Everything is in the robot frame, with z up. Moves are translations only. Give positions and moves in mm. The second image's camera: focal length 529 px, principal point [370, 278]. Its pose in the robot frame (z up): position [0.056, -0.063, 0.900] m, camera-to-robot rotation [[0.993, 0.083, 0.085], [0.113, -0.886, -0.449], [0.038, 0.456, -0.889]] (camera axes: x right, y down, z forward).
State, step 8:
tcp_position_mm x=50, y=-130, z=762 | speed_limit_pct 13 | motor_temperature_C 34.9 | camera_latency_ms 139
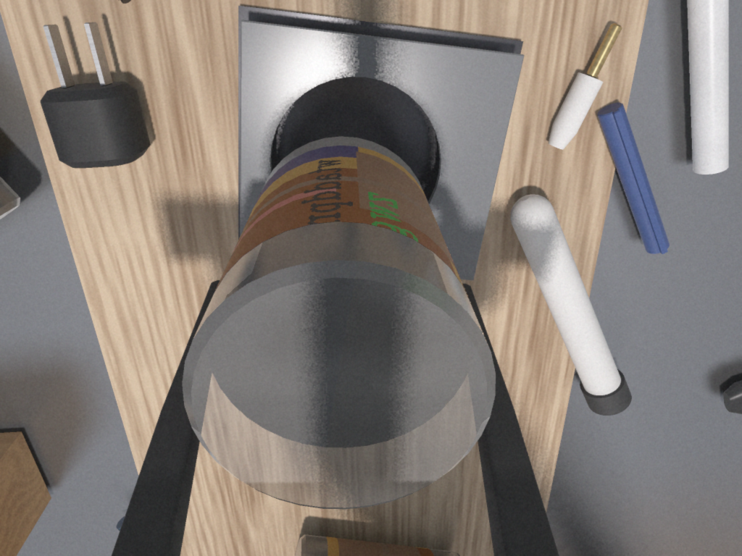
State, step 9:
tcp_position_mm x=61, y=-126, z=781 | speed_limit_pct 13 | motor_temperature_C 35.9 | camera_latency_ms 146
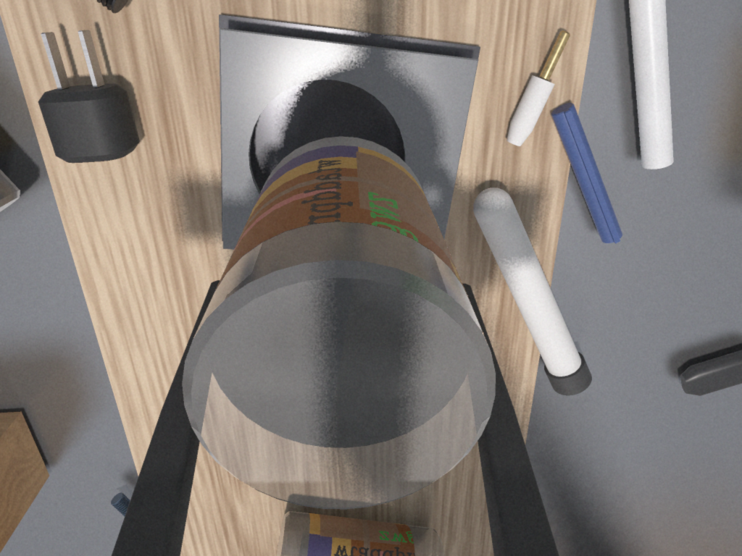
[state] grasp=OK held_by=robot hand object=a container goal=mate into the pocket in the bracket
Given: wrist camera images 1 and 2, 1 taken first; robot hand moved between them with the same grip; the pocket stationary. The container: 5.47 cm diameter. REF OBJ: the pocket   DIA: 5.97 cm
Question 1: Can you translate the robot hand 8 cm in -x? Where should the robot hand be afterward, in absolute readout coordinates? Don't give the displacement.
x=-19, y=-126, z=781
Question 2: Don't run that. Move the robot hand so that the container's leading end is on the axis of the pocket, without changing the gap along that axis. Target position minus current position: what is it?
x=-7, y=8, z=0
